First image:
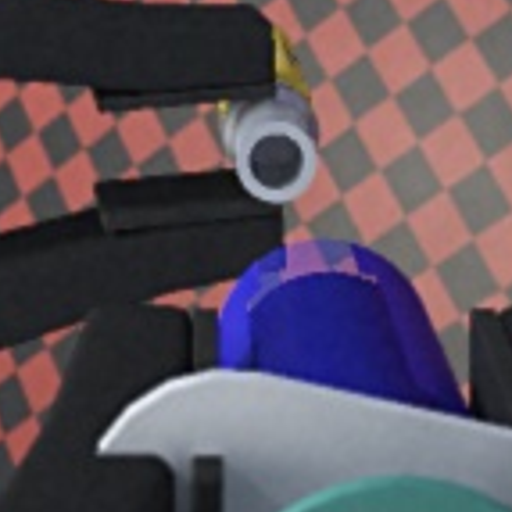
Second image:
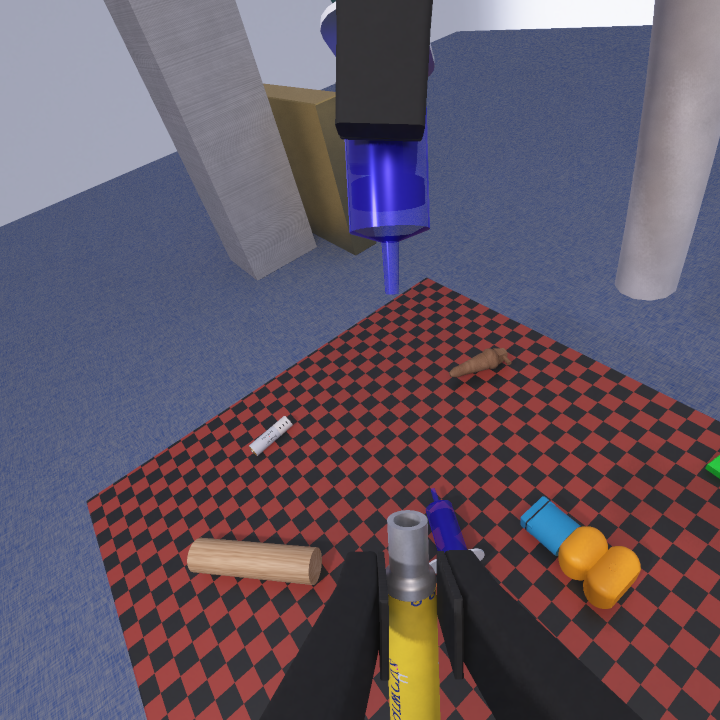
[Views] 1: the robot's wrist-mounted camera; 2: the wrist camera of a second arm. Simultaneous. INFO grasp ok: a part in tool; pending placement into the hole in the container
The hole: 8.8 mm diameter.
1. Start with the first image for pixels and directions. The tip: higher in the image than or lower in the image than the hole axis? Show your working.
Tip at [311, 294], hole at [276, 161]
Gap along the axis ≈ 69.9 mm
Pushed straight in, it lands at [280, 150]
Its miss has a component of 10.9 px up in the image
Scale that way ≈ 6.41 px/mm
Offset = 10.9 / 6.41 = 1.7 mm
=> Higher
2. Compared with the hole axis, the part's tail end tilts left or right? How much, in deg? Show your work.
Tip at [311, 294]
50 mm back along its center line: [356, 488]
If it were straight, that would be at [354, 487]
The difference has a component of 1.5 px right
At about 11.97 px/mm, that's 1.5 / 11.97 = 0.1 mm
Its tail end leans asin(0.1 / 50) = 0° that way
=> 0 degrees
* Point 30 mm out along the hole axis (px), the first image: [287, 213]
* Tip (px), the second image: [392, 294]
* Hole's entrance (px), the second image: [407, 519]
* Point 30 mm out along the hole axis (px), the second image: [403, 427]
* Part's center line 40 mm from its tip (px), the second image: [386, 147]
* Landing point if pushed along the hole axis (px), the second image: [401, 519]
